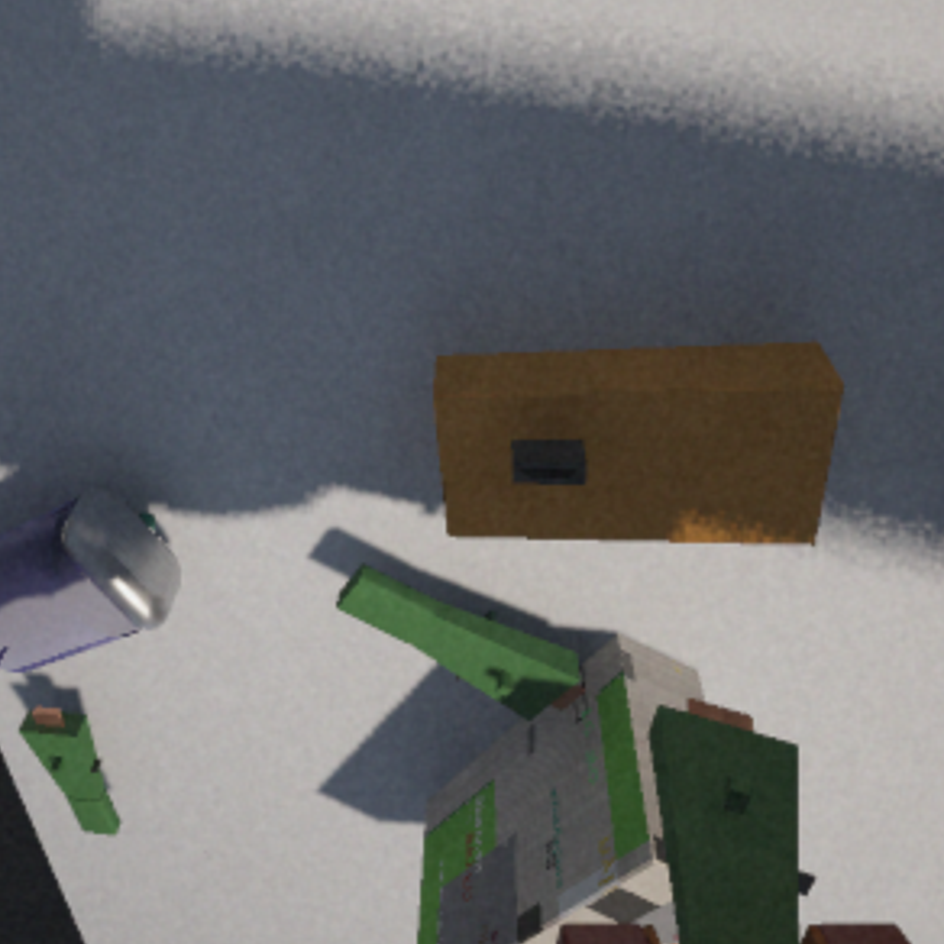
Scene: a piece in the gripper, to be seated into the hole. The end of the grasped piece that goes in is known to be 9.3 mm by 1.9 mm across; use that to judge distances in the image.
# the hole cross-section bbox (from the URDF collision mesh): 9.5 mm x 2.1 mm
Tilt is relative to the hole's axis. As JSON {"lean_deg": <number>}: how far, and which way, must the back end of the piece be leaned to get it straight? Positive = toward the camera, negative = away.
{"lean_deg": -4.6}
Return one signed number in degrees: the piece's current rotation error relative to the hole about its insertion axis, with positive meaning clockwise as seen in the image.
9.6
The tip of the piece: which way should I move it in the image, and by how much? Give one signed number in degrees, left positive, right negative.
7.7°
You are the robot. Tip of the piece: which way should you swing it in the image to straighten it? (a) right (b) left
b
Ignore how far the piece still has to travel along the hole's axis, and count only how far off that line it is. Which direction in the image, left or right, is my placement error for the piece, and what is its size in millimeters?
Right, 19.4 mm
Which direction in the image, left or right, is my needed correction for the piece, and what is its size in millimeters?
Left, 19.4 mm
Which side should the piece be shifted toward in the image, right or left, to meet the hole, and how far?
Left, 19.4 mm
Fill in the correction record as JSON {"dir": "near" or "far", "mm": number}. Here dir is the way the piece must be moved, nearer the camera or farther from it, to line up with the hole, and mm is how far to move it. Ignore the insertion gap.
{"dir": "near", "mm": 27.9}
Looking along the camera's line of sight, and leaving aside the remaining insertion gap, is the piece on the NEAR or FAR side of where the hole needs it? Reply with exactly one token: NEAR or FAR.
FAR
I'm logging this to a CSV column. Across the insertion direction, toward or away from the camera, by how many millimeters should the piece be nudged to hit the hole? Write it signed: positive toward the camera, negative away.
27.9
